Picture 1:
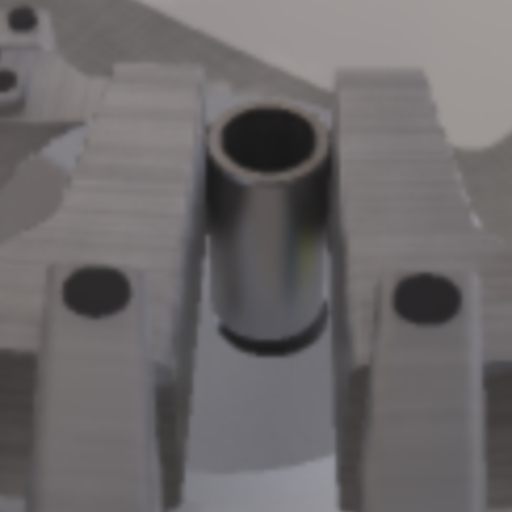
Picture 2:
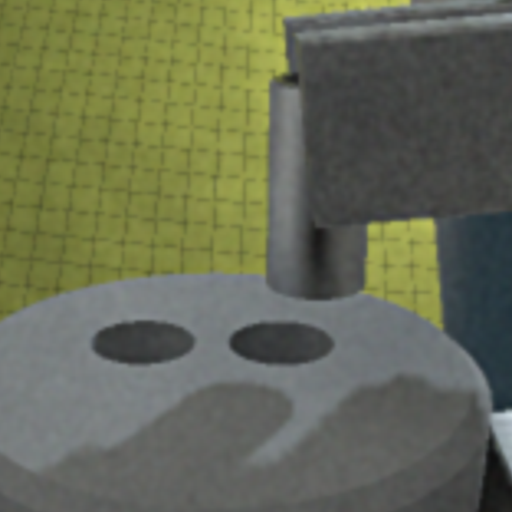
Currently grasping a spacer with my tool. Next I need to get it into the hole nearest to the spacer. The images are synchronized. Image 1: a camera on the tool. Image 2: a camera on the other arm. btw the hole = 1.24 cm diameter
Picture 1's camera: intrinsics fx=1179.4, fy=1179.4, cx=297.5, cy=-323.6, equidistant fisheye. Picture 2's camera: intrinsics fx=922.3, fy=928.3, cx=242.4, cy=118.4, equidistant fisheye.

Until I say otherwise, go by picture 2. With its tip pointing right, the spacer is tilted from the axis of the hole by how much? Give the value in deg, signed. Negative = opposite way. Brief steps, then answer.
Tip at (315, 281)
10 mm back along its center line: (318, 197)
If it were straight, that would be at (318, 197)
The difference has a component of 0.0 px left
At about 8.99 px/mm, that's 0.0 / 8.99 = 0.0 mm
Its tail end leans asin(0.0 / 10) = 0° that way
Final answer: 0
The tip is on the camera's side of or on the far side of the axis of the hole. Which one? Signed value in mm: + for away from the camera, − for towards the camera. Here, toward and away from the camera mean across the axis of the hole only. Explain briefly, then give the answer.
Picture 2: tip at (315, 281), hole at (281, 342)
Picture 1: tip at (266, 296), hole at (270, 312)
Let g be the gap along the axis, d the offset away from picture 2's camera, and s the offset to the right in picture 2
s ≈ 3.8 mm
In picture 2 it looks 7.0 mm out along the axis: 0.91 g + 0.42 d - 0.01 s = 7.0
In picture 1 it looks -0.4 mm across the axis (right is positive): 1.0 d - 0.09 s = -0.4
Solving: g = 7.8 mm, d = -0.1 mm
Final answer: -0.1
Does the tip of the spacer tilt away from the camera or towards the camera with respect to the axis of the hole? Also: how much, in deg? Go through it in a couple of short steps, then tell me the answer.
If it were straight, the spacer would be seen about 69° from end-on
It's seen about 69° from end-on
Its tail end leans 69 - 69 = 0°
Final answer: 0°
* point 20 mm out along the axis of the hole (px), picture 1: (272, 190)
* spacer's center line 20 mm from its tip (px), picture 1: (268, 163)
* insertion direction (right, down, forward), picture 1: [-0.02, 0.93, 0.37]
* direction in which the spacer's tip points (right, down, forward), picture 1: [-0.02, 0.93, 0.37]
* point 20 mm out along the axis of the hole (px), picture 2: (284, 176)
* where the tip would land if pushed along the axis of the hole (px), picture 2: (313, 343)
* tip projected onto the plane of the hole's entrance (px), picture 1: (266, 339)
